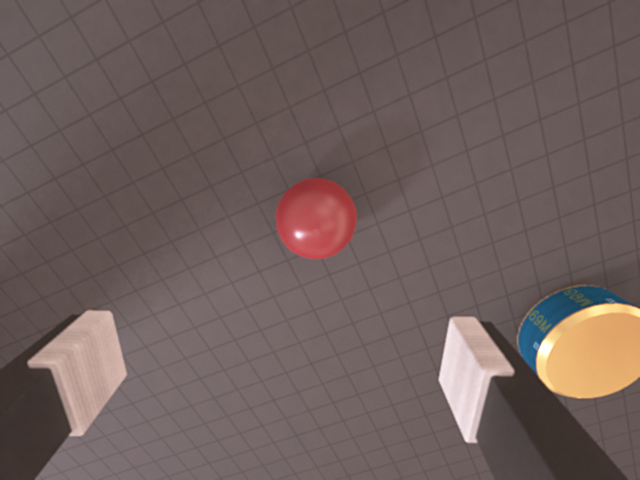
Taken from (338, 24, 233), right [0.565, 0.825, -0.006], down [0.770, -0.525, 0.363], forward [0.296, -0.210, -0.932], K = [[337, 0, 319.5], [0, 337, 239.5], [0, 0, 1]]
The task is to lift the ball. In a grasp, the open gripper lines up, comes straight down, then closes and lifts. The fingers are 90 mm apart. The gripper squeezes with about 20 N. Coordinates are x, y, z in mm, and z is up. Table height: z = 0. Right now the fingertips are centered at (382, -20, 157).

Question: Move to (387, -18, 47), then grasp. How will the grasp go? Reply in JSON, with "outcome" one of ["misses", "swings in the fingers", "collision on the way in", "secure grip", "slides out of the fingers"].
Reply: {"outcome": "slides out of the fingers"}

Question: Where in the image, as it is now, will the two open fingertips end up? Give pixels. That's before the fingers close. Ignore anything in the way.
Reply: (233, 226) and (386, 228)

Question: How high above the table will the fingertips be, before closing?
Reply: 47 mm
